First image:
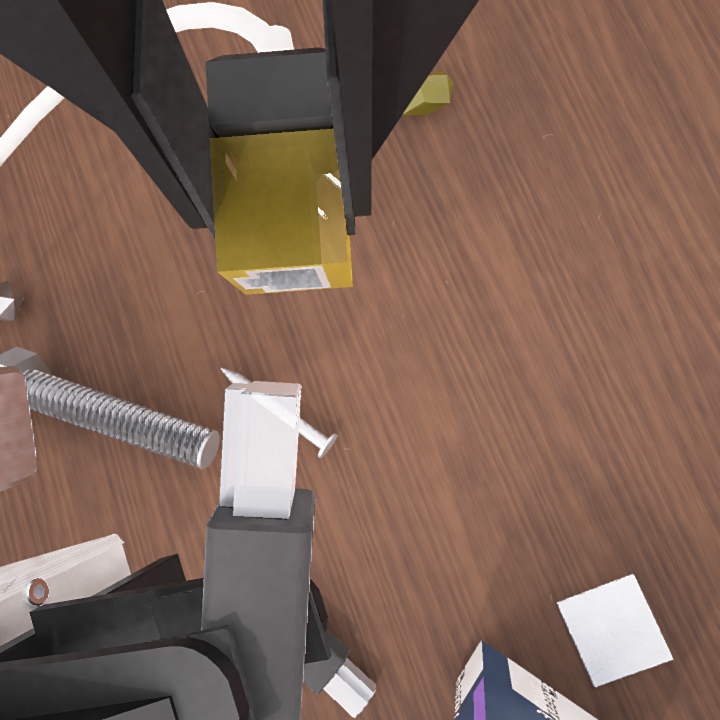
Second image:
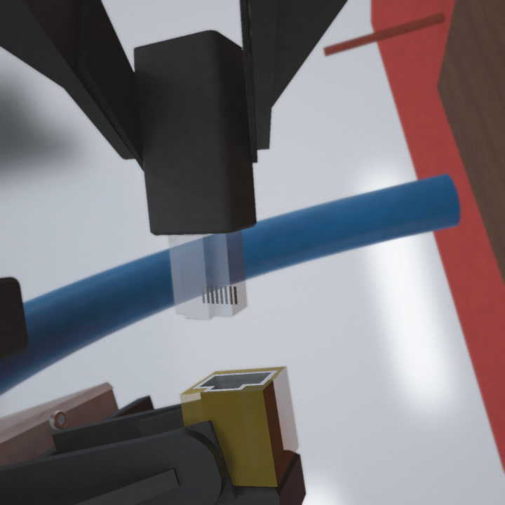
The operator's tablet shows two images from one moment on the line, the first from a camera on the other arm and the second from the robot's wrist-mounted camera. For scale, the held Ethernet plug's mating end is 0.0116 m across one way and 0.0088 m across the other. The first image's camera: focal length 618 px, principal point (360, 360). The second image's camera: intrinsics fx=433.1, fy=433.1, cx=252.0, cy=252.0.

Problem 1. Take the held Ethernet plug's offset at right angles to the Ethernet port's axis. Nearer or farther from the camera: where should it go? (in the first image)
farther

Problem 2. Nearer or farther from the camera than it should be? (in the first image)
nearer

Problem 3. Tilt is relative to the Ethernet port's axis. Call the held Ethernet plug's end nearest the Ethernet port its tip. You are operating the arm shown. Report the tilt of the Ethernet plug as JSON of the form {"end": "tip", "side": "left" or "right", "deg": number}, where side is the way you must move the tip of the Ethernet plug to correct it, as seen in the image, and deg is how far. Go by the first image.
{"end": "tip", "side": "left", "deg": 7}

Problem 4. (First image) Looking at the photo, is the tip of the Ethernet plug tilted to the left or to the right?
To the right.

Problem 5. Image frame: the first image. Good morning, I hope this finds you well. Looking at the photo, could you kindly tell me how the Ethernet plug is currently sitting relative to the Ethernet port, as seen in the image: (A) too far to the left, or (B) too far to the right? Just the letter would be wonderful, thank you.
A

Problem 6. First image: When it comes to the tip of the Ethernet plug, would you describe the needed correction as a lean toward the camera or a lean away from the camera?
Away

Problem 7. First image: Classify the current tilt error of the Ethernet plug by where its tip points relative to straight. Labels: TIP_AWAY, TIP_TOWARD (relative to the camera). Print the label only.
TIP_TOWARD

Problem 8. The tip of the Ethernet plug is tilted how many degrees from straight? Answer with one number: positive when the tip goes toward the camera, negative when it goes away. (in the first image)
+9°
